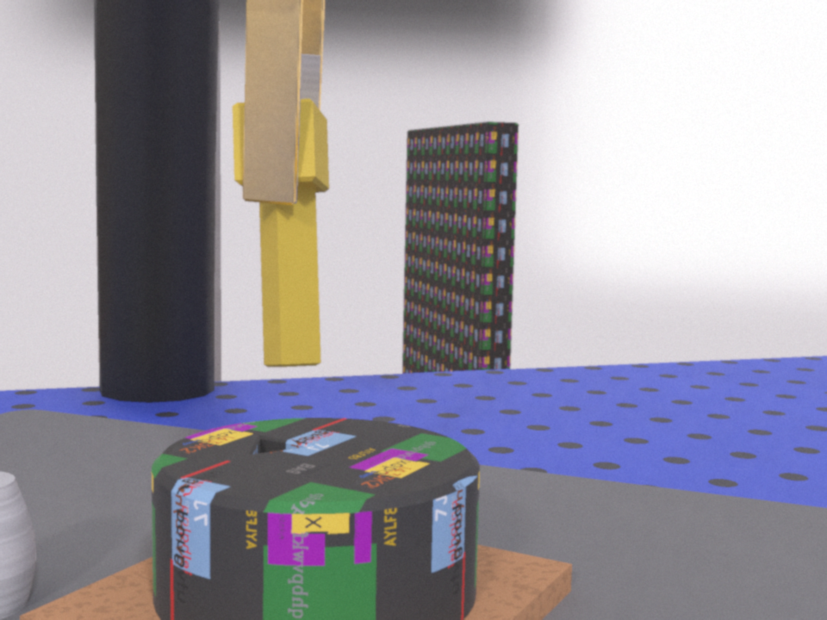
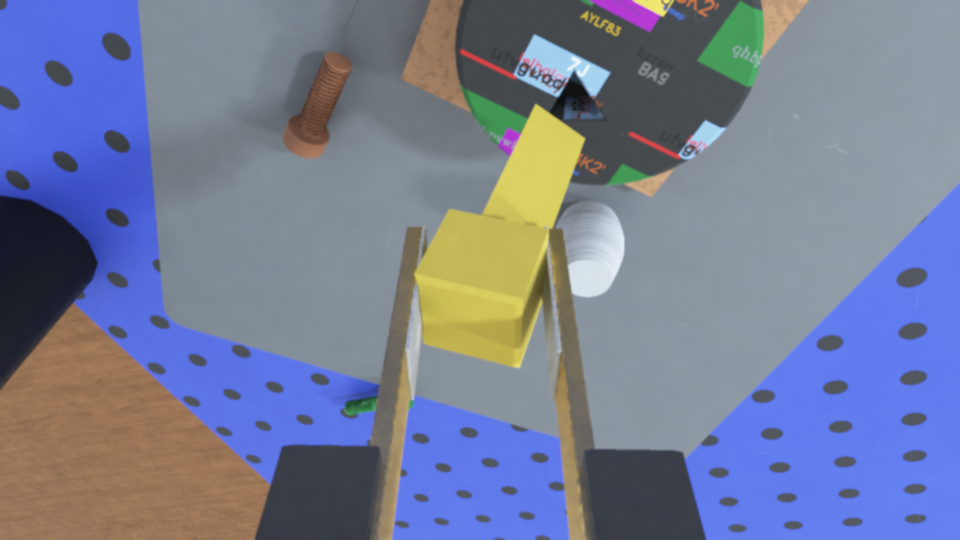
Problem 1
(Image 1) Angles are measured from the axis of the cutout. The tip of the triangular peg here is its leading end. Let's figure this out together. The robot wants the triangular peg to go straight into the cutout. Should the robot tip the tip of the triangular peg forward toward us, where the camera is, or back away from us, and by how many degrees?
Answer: Back away from us, 10 degrees.
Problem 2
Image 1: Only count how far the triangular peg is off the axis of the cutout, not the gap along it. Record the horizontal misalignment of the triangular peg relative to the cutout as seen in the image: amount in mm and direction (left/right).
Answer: 3.3 mm right
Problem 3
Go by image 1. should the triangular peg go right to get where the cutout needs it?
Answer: no
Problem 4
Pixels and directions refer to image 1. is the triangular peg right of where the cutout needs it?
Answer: yes
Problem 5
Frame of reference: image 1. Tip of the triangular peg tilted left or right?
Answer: Right
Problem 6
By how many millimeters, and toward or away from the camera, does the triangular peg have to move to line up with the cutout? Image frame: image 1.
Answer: 4.4 mm toward the camera.
